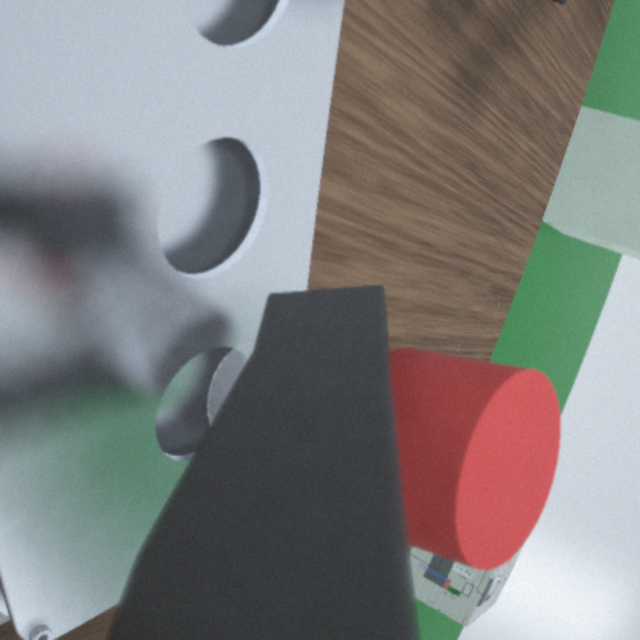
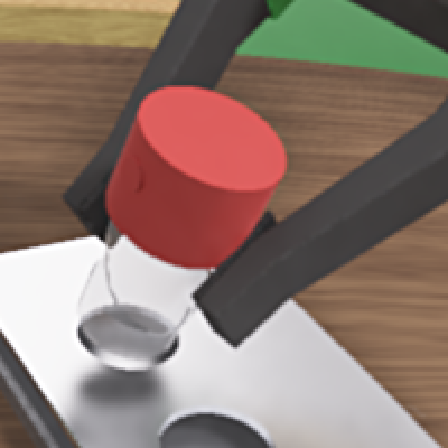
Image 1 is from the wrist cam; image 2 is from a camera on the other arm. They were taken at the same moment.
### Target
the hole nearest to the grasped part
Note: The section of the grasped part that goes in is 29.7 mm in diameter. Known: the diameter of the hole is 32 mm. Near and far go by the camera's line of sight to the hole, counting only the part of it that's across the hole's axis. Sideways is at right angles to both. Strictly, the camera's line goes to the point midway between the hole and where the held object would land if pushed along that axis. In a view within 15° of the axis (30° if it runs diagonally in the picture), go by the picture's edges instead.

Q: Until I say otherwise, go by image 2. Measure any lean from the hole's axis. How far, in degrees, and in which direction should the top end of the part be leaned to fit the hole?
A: 12° to the left

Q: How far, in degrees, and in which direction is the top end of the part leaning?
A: 12° to the right

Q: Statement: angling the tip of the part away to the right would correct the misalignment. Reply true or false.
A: true

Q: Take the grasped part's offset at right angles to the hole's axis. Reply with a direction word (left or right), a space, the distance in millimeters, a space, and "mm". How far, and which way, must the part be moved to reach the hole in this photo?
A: right 1 mm

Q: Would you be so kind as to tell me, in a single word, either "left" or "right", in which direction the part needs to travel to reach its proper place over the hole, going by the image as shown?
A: right

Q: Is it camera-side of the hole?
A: Yes.

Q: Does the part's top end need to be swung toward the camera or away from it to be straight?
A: The top end needs to be swung away from the camera.

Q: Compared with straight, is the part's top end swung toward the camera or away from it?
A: The top end is swung toward the camera.
